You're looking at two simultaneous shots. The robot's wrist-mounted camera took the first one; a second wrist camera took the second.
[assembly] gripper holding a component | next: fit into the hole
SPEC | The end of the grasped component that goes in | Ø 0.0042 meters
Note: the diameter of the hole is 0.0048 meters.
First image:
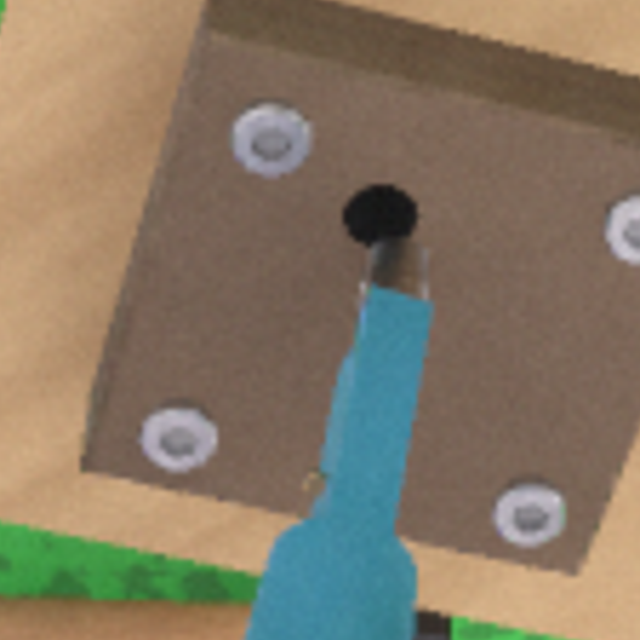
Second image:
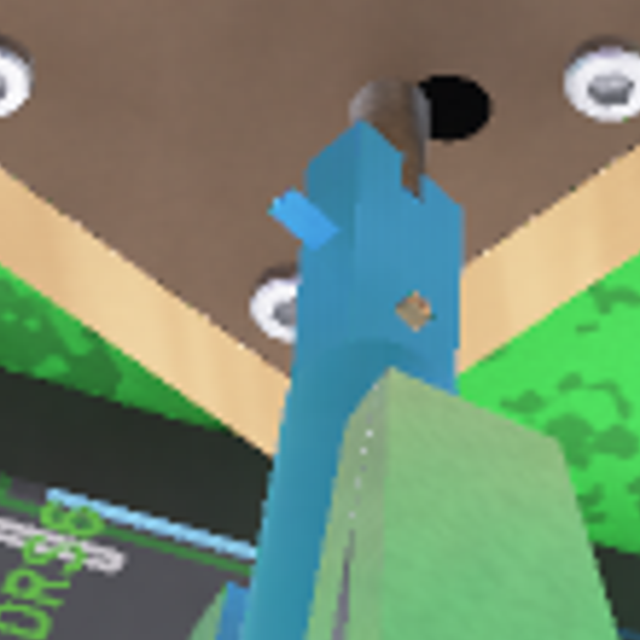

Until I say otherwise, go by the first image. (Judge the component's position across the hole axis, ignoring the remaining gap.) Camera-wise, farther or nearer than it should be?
Farther
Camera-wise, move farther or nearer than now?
Nearer
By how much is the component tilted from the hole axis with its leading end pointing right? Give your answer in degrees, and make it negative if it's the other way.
9
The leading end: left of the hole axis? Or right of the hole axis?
Right
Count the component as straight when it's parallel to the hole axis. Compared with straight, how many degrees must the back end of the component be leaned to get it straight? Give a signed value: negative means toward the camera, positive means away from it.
-5°
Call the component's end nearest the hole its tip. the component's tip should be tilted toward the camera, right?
no
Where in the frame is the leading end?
(399, 262)
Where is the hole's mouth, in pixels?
(380, 216)
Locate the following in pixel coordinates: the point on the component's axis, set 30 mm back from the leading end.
(336, 605)
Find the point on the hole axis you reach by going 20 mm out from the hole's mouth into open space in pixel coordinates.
(389, 406)
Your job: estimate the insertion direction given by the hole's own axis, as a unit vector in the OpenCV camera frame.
[-0.04, -0.48, 0.88]
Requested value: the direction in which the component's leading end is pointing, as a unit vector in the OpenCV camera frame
[0.10, -0.55, 0.83]
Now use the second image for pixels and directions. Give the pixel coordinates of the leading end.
(390, 109)
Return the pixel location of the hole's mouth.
(447, 108)
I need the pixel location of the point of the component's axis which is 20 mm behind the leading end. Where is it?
(378, 321)
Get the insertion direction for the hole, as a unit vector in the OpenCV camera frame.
[-0.01, -0.56, 0.83]
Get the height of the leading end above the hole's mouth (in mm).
0.7 mm
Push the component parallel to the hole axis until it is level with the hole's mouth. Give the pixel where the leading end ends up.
(390, 101)
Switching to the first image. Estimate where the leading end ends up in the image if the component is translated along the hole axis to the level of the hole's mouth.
(399, 256)
